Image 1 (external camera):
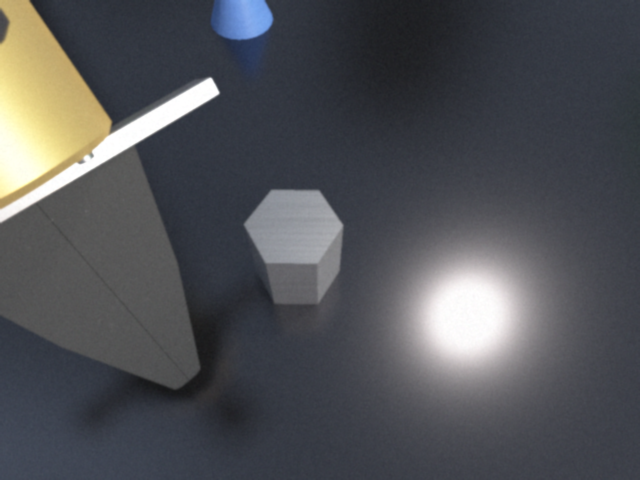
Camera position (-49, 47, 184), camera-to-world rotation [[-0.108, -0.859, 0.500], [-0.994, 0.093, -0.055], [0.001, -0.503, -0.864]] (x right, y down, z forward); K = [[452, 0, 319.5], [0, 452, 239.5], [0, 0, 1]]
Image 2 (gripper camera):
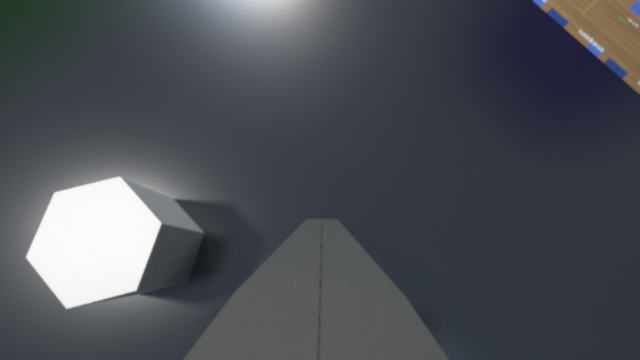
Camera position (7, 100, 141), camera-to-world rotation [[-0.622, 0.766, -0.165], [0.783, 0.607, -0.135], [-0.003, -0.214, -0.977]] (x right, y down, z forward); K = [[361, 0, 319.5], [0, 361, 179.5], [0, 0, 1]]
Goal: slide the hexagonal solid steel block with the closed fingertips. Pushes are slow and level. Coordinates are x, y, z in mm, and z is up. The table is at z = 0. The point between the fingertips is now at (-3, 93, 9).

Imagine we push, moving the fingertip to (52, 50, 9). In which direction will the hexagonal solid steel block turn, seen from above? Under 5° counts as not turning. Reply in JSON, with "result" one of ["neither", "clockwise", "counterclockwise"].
{"result": "clockwise"}
